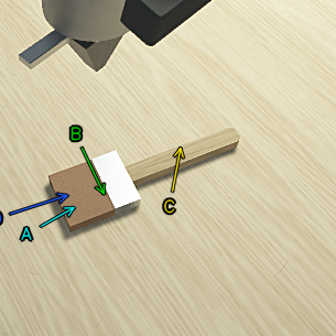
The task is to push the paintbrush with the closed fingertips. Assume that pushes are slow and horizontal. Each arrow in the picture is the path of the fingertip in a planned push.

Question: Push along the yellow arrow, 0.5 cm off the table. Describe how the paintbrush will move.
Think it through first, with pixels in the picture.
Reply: The push goes from (172, 191) to (180, 148).
In the picture, it goes mostly up.
The center of mass is at (128, 176).
The push's line passes right of the center of mass.
Pushing up, right of the center of mass, turns it counterclockwise.
Answer: It slides, and turns counterclockwise by about 15° (seen from above).
